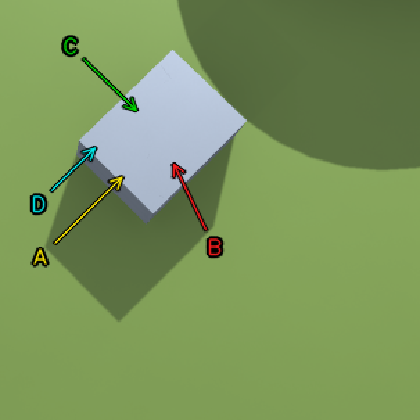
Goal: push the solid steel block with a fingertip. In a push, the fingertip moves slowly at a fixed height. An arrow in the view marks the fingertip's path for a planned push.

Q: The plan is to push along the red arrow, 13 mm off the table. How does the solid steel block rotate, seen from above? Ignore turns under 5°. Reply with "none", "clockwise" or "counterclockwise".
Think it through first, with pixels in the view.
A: The push goes from (205, 229) to (174, 164).
In the view, it goes mostly up.
The center of mass is at (159, 138).
The push's line passes through the center of mass.
Pushing up, through the center of mass, slides it with almost no turn.
Answer: none
